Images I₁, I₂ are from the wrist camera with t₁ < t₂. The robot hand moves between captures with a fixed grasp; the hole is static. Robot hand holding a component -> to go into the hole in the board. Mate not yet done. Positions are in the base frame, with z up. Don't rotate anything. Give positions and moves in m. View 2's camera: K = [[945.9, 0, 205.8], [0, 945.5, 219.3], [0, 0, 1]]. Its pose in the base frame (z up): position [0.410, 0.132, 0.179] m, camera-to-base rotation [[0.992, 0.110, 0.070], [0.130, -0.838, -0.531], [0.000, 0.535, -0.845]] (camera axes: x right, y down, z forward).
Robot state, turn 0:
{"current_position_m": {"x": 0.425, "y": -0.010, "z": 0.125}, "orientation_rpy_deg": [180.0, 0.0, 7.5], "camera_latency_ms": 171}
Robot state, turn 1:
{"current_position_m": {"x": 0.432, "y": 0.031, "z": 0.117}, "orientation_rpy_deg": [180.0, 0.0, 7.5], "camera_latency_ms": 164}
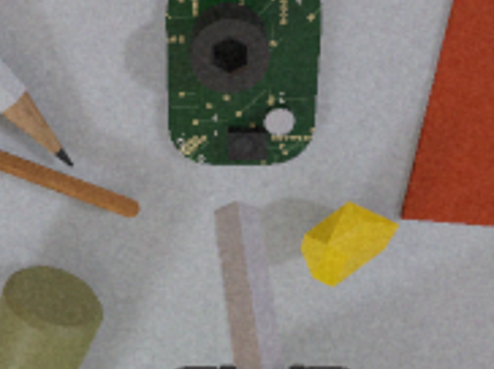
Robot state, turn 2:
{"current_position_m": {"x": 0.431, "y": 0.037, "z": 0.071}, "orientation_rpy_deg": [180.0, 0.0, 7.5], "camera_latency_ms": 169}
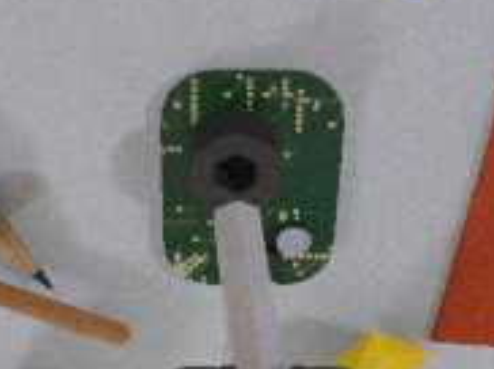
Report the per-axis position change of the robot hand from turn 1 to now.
{"x": -0.001, "y": 0.006, "z": -0.046}

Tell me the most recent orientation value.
[180.0, 0.0, 7.5]
